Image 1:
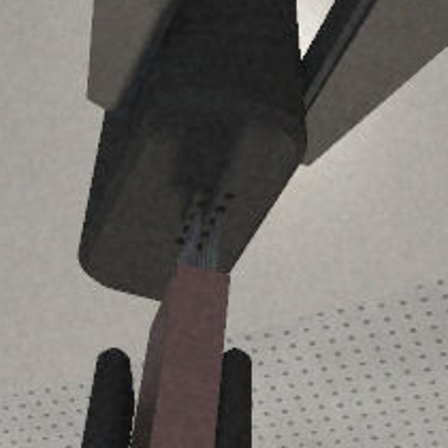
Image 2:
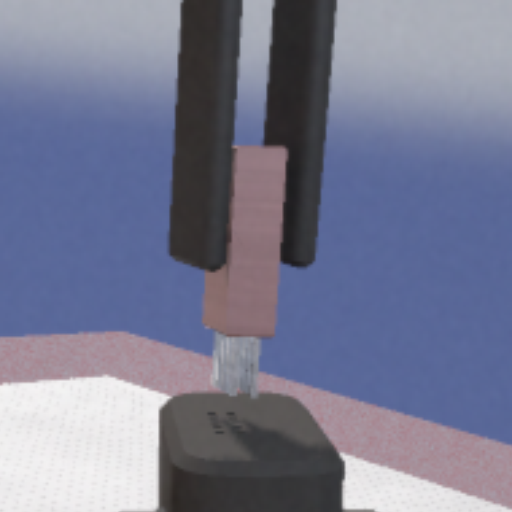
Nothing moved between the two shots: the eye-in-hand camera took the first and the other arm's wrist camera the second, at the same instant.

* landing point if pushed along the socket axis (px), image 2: (232, 423)
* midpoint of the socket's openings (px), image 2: (225, 422)
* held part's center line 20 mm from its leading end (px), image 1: (174, 410)
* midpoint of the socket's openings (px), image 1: (203, 219)
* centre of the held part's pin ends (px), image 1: (197, 244)
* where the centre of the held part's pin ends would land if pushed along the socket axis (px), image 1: (198, 216)
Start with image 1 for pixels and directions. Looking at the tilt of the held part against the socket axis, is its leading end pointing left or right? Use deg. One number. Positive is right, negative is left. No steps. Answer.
+4
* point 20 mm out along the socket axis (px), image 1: (196, 369)
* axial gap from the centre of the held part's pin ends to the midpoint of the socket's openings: 4.3 mm
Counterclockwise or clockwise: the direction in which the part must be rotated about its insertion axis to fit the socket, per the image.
clockwise
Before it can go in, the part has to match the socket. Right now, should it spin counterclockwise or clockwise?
clockwise
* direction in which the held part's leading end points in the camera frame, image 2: [-0.04, 0.98, 0.17]
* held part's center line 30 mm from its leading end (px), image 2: (248, 148)
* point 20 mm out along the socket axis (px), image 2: (229, 265)
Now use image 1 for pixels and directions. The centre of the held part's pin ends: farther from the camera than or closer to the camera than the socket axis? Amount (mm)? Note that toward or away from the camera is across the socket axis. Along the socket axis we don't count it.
closer, 0.6 mm
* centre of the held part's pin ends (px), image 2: (233, 390)
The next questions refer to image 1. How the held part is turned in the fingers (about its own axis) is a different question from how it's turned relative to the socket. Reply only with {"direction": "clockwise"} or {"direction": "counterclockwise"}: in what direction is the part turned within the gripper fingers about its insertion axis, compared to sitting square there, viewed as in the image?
{"direction": "clockwise"}
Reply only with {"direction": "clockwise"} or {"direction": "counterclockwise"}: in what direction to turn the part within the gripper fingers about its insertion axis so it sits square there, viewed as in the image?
{"direction": "counterclockwise"}
